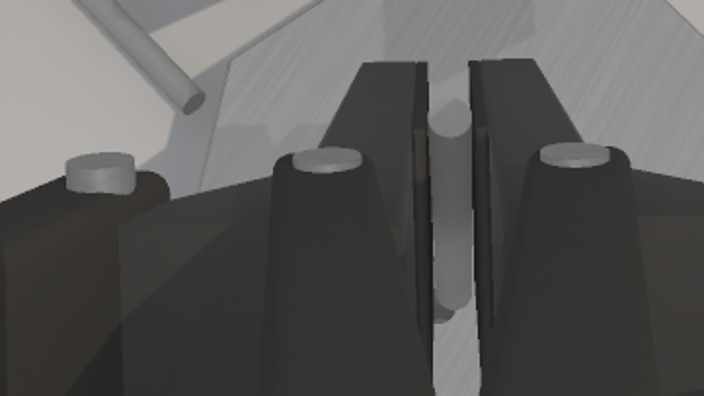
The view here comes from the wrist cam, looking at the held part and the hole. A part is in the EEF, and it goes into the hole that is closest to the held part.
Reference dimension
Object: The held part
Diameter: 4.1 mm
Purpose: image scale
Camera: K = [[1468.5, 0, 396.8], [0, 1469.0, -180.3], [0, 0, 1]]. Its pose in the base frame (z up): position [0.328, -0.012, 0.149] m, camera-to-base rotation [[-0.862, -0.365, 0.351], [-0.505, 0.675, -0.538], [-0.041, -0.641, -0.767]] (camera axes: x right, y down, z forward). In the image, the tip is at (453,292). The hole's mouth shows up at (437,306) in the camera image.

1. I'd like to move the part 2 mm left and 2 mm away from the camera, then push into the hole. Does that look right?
Yes. It's already straight, so go ahead.
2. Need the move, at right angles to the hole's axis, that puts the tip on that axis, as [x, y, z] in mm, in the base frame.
[2.4, -0.3, 0.0]
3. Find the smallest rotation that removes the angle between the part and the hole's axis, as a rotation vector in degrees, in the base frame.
[0, 0, 0]
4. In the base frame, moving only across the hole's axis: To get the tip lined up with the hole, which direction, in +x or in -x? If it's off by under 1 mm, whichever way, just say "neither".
+x
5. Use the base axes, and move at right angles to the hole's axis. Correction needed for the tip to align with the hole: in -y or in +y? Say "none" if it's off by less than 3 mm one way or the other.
none
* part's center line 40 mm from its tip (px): (449,120)
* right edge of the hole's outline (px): (456,305)
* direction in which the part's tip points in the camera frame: [0.04, 0.64, 0.77]
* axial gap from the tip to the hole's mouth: 8 mm
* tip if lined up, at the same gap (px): (436,279)
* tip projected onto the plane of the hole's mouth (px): (454,318)
